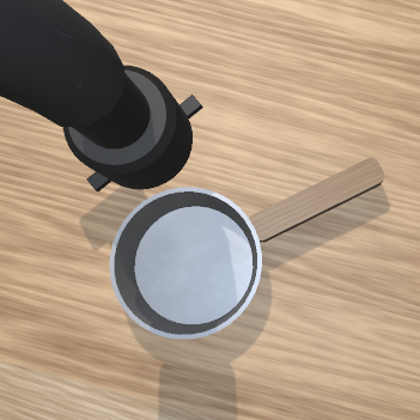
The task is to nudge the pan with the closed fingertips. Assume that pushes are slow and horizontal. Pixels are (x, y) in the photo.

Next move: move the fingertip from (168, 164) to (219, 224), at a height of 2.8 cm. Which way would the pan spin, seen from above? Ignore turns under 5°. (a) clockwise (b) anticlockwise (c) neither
a
